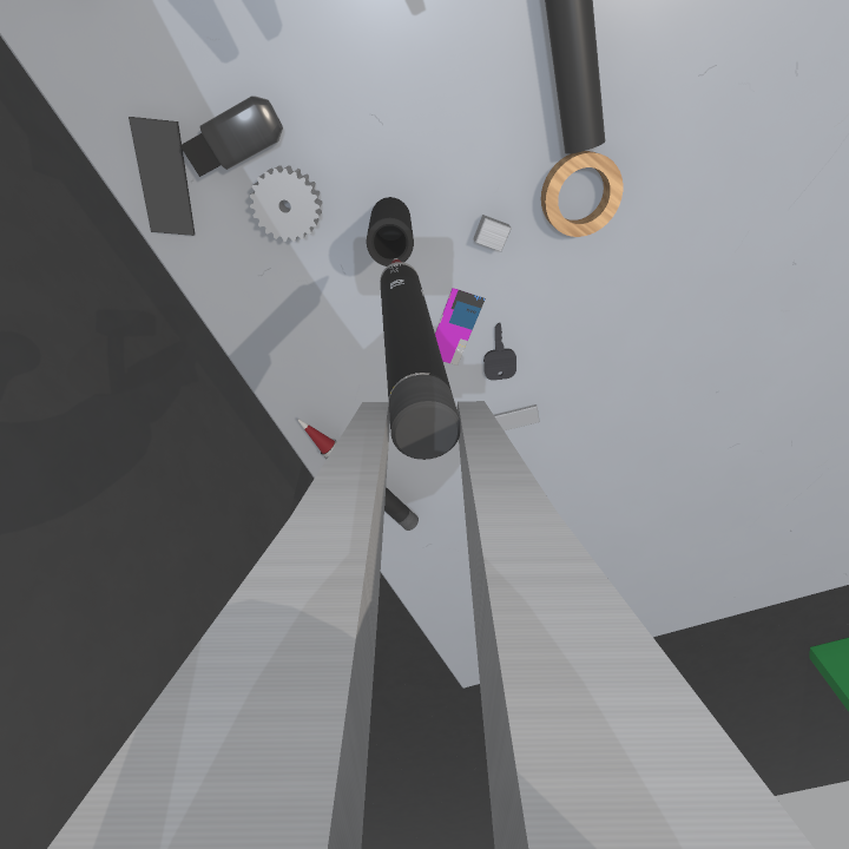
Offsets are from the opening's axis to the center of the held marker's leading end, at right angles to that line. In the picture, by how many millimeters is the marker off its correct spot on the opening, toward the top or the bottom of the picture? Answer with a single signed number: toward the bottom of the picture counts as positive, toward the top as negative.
-1 mm
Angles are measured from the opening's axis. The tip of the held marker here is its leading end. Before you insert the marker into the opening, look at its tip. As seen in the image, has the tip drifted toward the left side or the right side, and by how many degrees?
The left side, 3 degrees
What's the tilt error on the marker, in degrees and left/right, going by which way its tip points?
3° left
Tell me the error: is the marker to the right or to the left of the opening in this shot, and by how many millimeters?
To the right, 3 millimeters
